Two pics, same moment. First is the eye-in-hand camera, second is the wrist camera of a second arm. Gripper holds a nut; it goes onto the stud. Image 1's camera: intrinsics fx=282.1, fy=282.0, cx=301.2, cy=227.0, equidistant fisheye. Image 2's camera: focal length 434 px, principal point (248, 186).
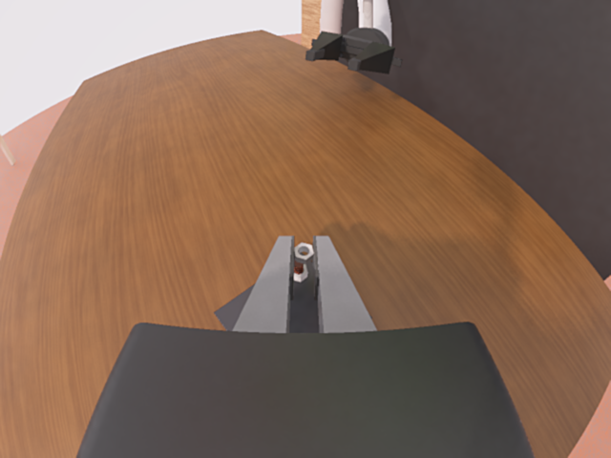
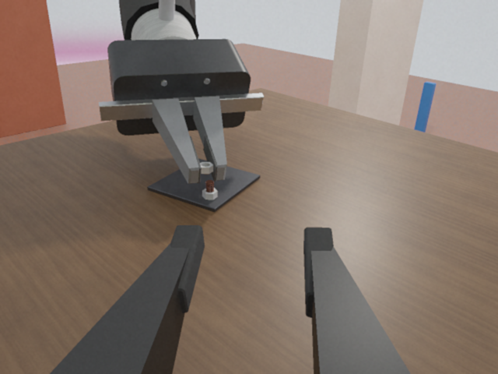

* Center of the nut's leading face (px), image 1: (303, 256)
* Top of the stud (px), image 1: (298, 263)
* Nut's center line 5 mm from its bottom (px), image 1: (303, 251)
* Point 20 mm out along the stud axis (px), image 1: (298, 242)
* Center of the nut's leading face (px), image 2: (205, 171)
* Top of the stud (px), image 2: (209, 181)
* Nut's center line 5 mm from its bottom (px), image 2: (205, 164)
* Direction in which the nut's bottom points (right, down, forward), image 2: [-0.03, 0.89, 0.45]
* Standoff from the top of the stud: 8.3 mm
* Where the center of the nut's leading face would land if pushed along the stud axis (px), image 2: (205, 181)
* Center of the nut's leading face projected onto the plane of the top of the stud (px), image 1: (303, 264)

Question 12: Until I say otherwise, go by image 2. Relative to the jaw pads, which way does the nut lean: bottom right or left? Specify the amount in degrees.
Unclear from this view: somewhere between 10° left and 24° right. I'd look again from closer, or from another side.
